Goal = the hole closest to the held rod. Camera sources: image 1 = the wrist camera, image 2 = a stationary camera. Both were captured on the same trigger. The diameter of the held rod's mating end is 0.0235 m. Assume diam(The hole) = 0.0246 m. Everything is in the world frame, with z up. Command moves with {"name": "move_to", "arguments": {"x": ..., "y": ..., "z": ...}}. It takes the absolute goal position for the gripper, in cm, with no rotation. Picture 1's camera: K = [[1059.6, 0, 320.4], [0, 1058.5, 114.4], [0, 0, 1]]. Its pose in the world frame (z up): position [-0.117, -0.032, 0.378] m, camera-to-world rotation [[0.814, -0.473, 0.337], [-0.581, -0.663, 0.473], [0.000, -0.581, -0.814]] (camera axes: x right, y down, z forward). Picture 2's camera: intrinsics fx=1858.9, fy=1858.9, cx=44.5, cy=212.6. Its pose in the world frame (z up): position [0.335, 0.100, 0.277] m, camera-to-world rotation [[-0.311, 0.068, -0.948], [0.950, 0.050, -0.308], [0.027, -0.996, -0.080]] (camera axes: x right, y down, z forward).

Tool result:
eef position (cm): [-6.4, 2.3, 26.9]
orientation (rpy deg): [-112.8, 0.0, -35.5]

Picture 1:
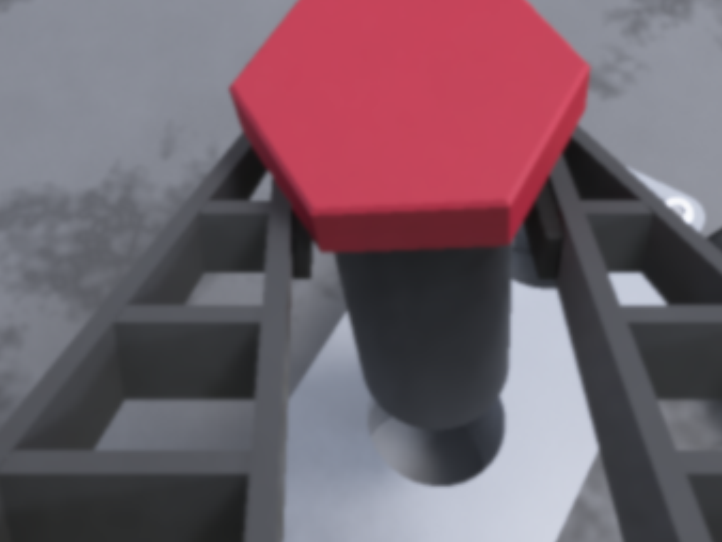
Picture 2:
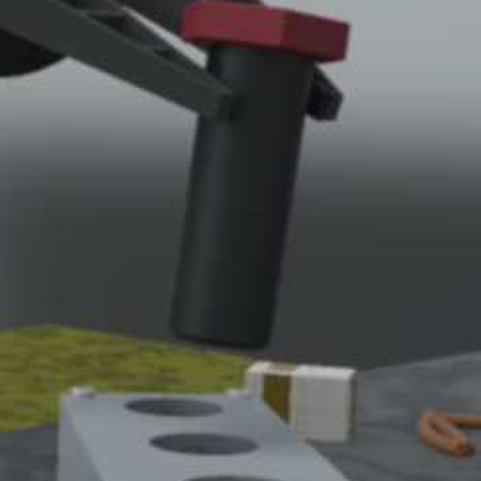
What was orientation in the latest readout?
[-112.8, 0.0, -35.5]
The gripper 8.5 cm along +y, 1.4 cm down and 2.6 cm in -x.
{"name": "move_to", "arguments": {"x": -9.0, "y": 10.8, "z": 25.5}}
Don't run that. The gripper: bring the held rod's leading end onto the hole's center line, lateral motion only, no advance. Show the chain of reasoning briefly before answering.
Now at [-6.4, 2.3, 26.9]
Move by [0.1, -0.2, 0.0]
x: -6.4 + 0.1 = -6.3
y: 2.3 - 0.2 = 2.1
z: 26.9 + 0.0 = 26.9
Answer: {"name": "move_to", "arguments": {"x": -6.3, "y": 2.1, "z": 26.9}}
